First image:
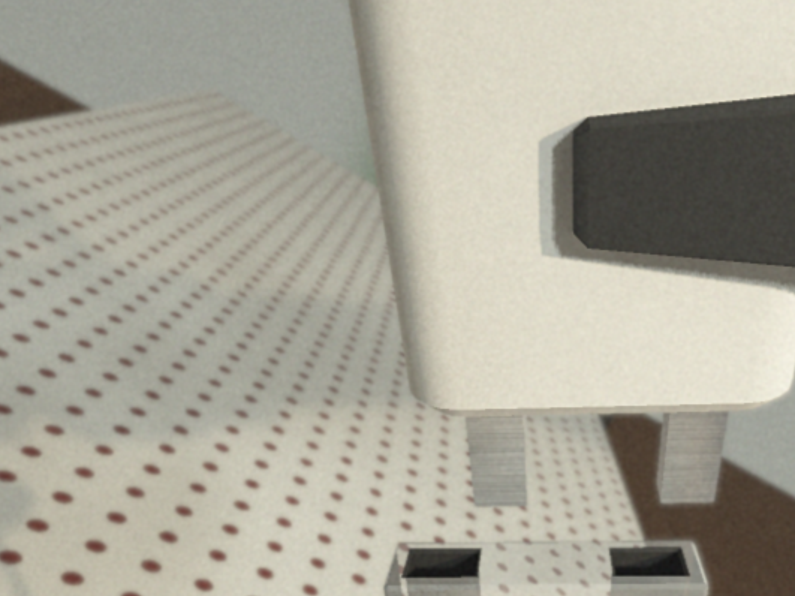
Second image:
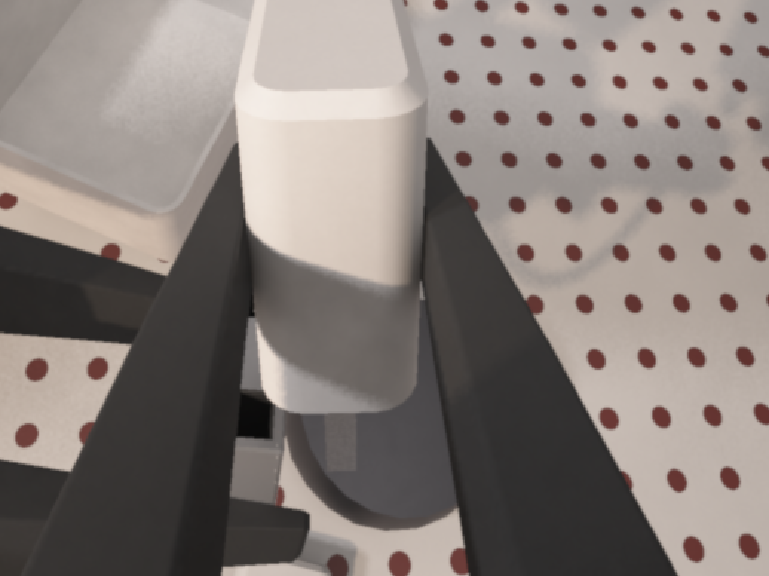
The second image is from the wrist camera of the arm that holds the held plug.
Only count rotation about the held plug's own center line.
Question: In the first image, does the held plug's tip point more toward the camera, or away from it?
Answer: away
